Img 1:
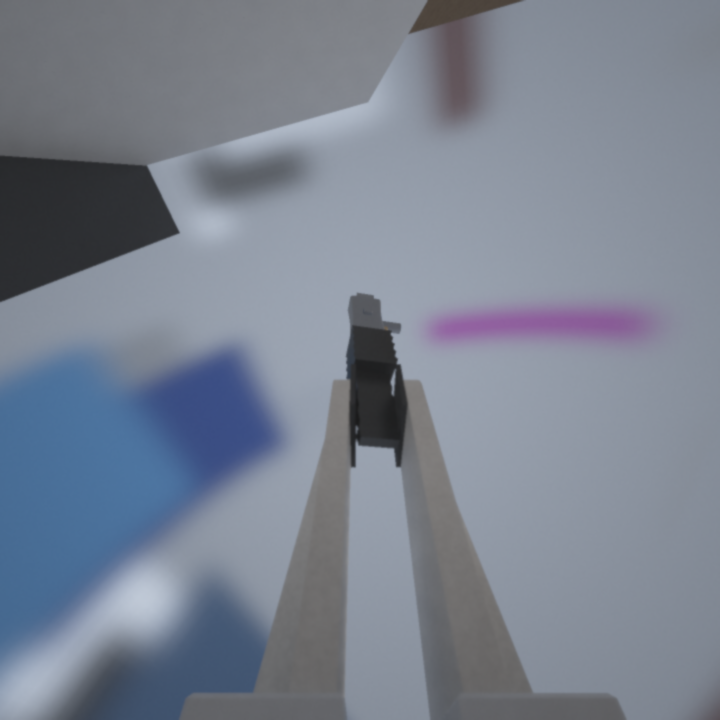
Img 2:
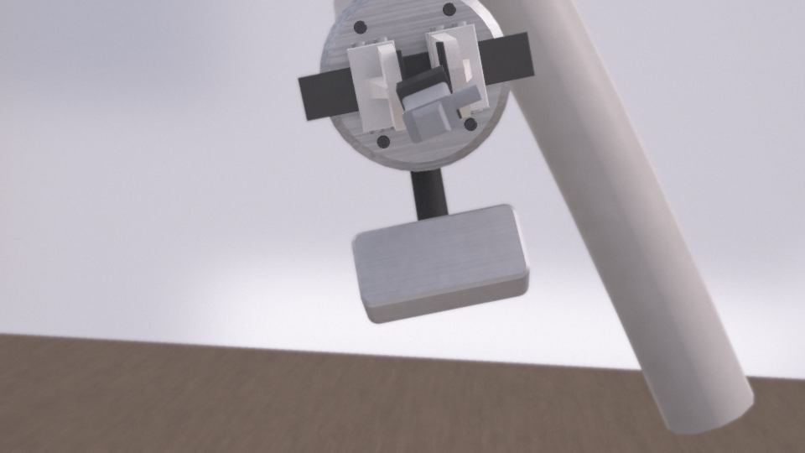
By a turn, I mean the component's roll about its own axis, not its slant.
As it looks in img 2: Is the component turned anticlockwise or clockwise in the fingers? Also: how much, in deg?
Anticlockwise, 10.8°

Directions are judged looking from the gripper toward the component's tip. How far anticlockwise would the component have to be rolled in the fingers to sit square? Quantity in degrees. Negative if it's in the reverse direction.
10.8
